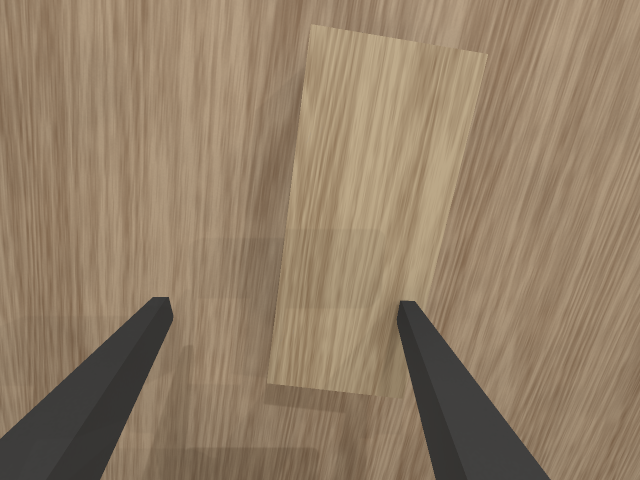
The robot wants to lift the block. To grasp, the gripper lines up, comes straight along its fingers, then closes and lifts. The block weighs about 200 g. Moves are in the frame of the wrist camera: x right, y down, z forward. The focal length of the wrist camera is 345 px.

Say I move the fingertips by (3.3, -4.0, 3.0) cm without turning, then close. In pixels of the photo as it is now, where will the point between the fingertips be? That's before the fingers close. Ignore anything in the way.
(363, 209)

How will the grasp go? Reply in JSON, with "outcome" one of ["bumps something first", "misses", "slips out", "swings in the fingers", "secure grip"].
{"outcome": "secure grip"}
